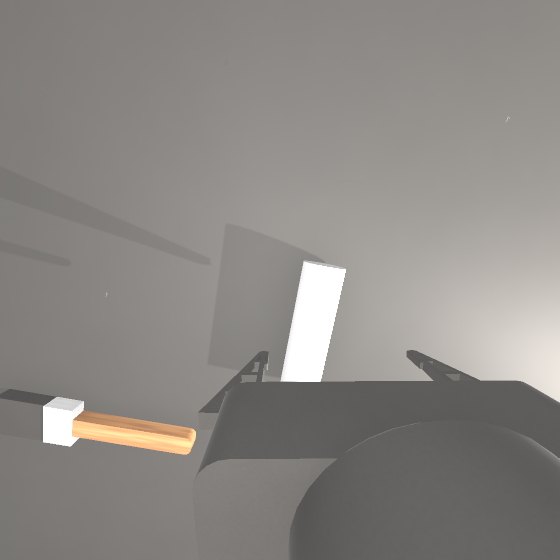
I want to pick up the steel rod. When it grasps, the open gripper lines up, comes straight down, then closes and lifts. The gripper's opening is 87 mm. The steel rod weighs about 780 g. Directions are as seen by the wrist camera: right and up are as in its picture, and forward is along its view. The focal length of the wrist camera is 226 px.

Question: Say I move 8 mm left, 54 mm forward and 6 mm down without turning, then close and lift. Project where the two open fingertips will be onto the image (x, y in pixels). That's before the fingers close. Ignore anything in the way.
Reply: [263, 340] and [362, 340]

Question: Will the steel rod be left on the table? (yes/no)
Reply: no

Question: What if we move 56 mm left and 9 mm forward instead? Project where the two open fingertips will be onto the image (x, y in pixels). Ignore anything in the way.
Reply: [187, 349] and [315, 349]

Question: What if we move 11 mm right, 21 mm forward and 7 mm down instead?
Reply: [285, 353] and [404, 352]
